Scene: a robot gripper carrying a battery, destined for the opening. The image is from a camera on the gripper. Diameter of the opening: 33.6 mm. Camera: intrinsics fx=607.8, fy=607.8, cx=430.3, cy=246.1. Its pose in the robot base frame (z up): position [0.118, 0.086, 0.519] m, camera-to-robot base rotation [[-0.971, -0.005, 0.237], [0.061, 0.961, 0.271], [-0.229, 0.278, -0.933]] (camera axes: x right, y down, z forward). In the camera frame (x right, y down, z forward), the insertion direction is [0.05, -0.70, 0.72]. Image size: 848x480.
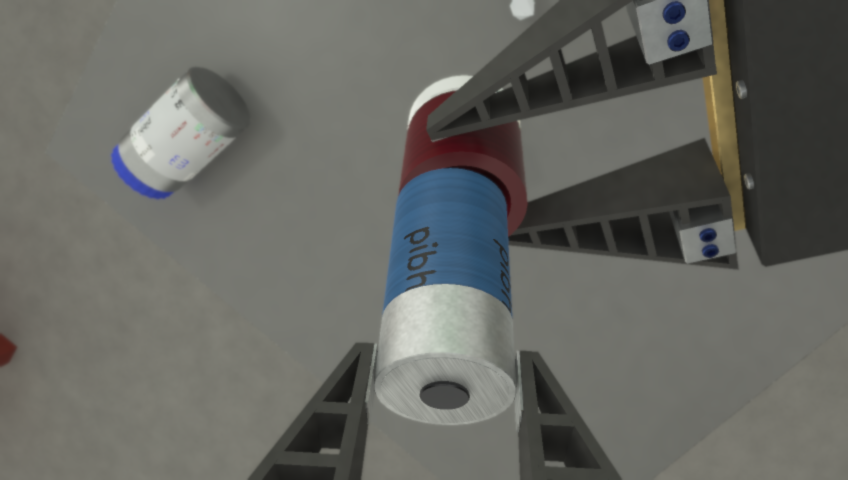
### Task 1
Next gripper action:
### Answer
Tilt the battery's rear end 3° closer to the camera, pivoting on its tip. Shift the battery 3 mm right and 17 mm farther from the camera. Then guide it straight in.
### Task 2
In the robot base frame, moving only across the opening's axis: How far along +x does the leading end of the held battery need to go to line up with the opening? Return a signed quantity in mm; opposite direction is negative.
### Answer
-1
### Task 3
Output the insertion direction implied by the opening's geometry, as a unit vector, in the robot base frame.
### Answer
[0.12, -0.47, -0.87]
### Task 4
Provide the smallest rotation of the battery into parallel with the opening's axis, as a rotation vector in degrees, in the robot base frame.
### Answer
[3, 0, 0]
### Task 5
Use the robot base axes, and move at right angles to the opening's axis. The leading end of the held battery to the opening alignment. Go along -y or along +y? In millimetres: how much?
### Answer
+y, 15 mm
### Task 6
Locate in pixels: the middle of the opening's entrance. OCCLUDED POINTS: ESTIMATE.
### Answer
(462, 204)
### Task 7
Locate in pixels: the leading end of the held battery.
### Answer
(451, 209)
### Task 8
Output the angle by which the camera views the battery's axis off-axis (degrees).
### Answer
44°
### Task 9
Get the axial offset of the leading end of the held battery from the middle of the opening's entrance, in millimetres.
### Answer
22 mm
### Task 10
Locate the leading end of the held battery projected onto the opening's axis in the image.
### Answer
(461, 250)
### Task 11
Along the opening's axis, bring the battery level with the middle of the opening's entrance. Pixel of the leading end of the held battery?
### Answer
(453, 165)
